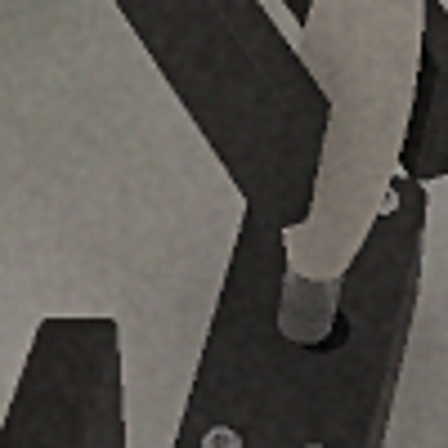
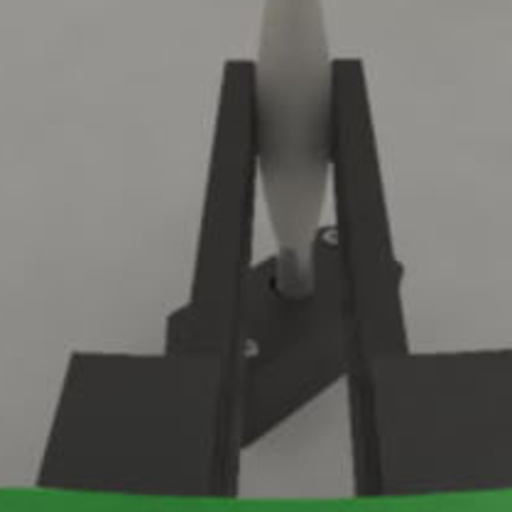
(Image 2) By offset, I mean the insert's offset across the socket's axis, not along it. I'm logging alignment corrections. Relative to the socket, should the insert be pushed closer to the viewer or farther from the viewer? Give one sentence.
It should be pushed farther from the viewer.
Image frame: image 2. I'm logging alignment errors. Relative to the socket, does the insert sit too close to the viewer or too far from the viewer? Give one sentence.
It sits too close to the viewer.
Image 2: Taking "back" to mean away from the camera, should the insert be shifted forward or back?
back
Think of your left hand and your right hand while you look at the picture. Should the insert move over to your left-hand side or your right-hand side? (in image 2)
It should move over to the left-hand side.
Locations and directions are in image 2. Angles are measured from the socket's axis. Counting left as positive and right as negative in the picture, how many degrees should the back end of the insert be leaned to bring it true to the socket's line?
-7°
